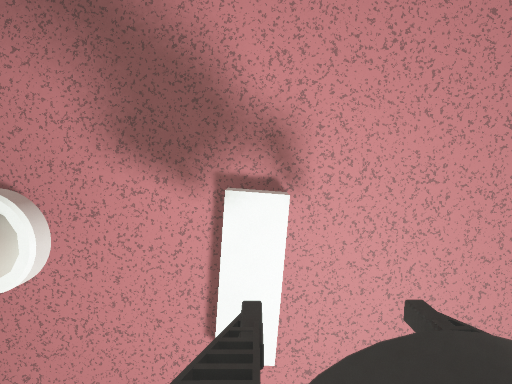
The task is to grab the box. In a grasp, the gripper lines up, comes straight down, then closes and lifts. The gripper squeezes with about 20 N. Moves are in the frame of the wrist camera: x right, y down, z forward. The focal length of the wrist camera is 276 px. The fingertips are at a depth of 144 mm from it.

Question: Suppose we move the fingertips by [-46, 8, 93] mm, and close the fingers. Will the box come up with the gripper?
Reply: Yes

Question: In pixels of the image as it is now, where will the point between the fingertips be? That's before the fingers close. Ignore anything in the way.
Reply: [248, 273]

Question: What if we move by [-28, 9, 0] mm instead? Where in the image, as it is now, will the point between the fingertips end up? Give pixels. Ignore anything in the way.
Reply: [278, 328]

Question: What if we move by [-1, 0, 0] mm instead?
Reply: [330, 310]

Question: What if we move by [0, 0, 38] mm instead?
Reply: [316, 285]

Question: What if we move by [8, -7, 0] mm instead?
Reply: [347, 297]

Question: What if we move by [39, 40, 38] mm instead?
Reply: [376, 346]

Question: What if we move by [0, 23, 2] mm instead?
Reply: [331, 353]

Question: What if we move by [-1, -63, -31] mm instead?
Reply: [351, 188]

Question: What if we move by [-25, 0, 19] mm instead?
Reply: [282, 296]
